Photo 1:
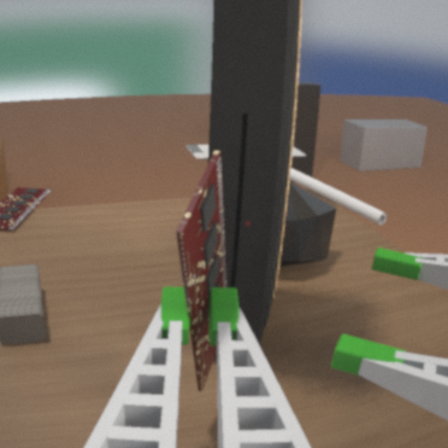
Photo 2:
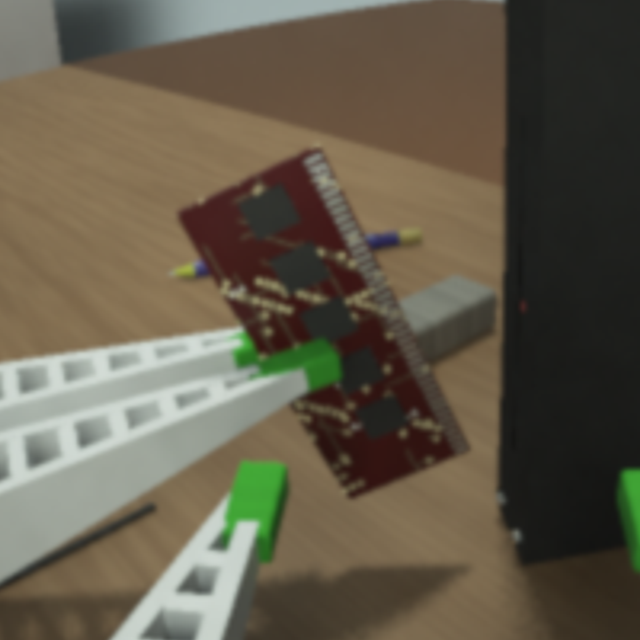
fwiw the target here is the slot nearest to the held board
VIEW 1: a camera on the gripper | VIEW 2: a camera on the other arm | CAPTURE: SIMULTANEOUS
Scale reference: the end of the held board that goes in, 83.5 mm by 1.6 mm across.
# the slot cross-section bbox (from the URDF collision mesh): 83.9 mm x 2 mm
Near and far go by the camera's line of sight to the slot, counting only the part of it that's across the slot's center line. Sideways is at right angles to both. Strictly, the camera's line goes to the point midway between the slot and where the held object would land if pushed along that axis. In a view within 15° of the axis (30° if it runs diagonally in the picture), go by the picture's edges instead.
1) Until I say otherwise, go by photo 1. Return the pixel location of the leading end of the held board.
(223, 251)

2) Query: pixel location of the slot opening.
(237, 222)

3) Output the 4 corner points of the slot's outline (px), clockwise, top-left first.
(242, 117), (247, 118), (232, 310), (227, 309)

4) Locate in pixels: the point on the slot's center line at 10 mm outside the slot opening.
(232, 232)

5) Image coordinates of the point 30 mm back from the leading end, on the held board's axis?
(194, 323)

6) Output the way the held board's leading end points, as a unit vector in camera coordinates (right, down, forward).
[0.36, -0.63, 0.69]

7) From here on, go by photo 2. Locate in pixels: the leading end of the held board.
(402, 311)

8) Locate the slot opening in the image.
(519, 299)

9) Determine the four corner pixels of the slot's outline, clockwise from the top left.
(521, 121), (524, 123), (514, 448), (512, 444)

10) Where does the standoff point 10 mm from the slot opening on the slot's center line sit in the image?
(475, 304)

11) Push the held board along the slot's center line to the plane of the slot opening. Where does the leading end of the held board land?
(519, 299)

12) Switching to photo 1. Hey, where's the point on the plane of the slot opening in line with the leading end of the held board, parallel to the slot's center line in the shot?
(237, 221)

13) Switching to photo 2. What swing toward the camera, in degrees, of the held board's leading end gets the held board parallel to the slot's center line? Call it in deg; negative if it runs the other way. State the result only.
-13

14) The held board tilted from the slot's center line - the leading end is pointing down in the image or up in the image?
Up

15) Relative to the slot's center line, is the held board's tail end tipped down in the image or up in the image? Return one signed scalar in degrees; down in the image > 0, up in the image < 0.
+18

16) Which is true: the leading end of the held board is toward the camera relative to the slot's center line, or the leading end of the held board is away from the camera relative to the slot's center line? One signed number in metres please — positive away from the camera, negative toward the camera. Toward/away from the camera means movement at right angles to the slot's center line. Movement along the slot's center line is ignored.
0.0000
